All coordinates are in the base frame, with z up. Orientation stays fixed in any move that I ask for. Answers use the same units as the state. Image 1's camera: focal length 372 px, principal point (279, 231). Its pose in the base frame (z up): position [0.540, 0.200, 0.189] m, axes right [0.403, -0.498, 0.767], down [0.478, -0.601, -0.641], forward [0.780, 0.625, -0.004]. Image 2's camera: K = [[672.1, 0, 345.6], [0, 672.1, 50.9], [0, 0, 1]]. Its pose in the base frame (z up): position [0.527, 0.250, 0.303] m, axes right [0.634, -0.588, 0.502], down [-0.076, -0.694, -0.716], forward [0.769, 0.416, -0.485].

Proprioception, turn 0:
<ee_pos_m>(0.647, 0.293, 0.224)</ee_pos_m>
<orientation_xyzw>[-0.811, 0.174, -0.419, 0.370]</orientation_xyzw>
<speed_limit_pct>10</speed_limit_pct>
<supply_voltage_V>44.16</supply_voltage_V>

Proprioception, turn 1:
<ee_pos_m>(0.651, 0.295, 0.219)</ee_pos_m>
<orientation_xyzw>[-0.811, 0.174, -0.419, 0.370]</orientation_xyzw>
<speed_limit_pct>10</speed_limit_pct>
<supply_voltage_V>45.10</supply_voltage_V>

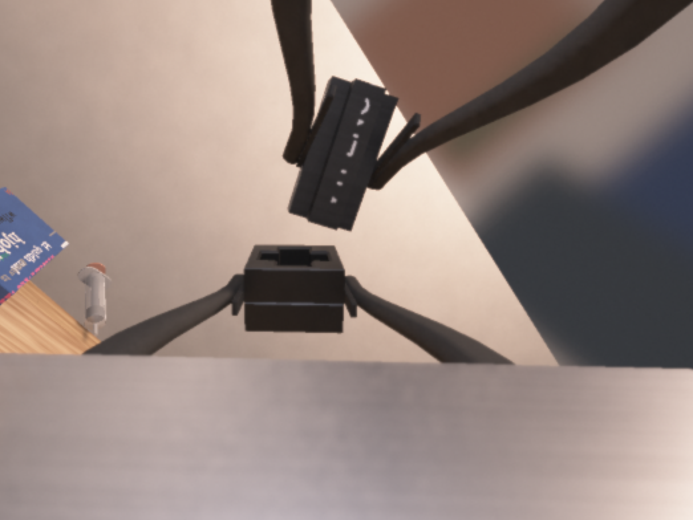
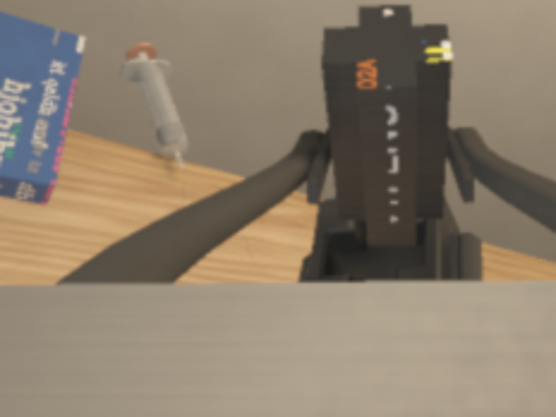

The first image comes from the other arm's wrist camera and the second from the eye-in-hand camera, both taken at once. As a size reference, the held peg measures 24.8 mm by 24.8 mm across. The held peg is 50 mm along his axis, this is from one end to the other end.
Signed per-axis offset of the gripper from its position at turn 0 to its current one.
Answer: (0.004, 0.002, -0.005)
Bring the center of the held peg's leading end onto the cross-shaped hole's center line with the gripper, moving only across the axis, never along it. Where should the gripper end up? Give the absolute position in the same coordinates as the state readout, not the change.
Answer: (0.646, 0.298, 0.212)
